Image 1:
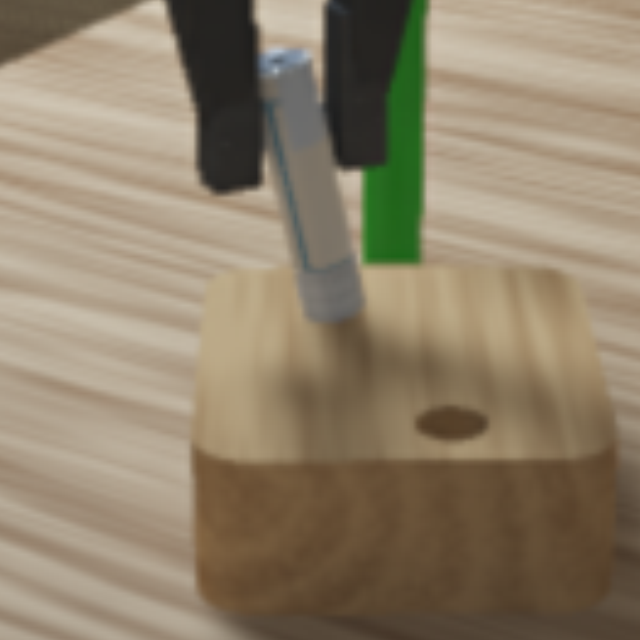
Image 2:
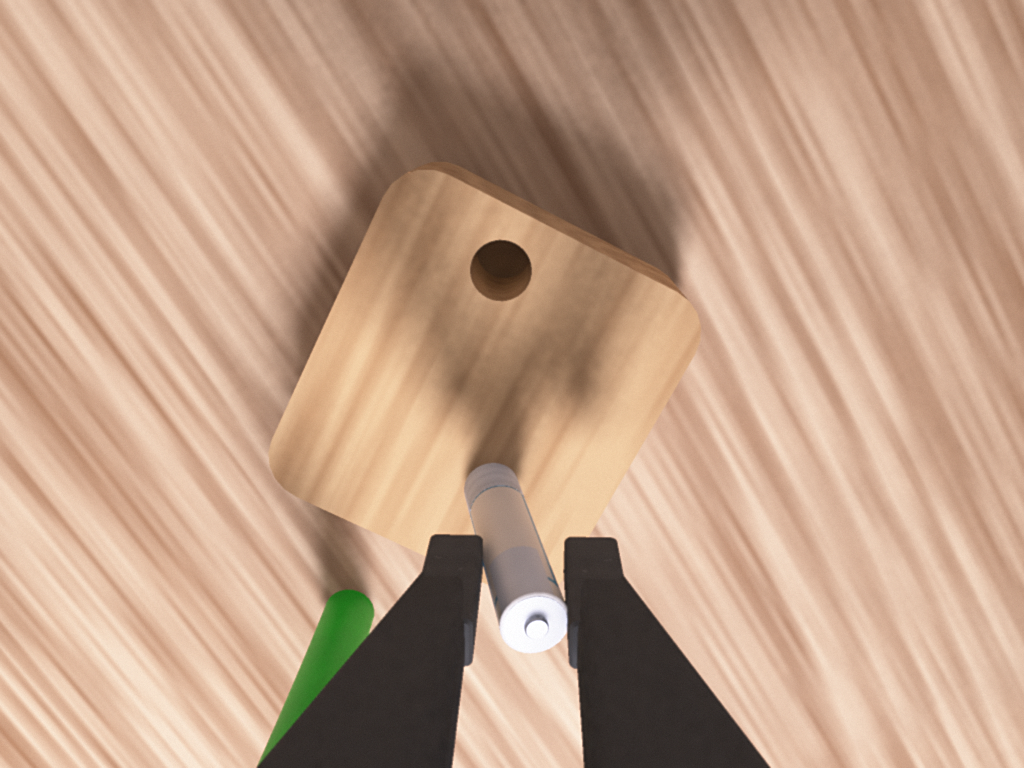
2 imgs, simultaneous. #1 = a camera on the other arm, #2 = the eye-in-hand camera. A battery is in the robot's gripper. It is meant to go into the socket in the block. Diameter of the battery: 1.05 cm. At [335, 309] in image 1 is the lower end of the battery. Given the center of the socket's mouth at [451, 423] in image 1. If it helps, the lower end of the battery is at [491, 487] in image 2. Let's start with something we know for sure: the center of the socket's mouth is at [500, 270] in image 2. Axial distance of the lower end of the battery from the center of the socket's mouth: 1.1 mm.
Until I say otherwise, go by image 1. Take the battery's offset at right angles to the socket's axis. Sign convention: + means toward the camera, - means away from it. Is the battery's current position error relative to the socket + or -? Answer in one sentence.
The error is -.
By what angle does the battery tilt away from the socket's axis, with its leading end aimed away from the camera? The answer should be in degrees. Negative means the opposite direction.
1
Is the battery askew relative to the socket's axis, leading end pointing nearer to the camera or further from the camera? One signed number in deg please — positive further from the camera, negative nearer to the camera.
1
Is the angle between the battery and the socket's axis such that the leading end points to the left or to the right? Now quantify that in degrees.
11 deg right
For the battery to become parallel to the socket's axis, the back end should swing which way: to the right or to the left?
right
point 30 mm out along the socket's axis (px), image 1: [454, 236]
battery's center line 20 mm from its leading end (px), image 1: [309, 198]
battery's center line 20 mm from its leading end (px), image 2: [508, 540]
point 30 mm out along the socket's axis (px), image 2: [495, 304]
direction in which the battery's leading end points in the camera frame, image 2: [-0.17, -0.35, 0.92]
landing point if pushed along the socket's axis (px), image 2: [491, 484]
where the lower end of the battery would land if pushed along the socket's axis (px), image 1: [335, 315]
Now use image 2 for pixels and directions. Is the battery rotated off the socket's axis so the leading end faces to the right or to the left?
left
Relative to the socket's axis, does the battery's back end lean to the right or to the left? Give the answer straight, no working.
right
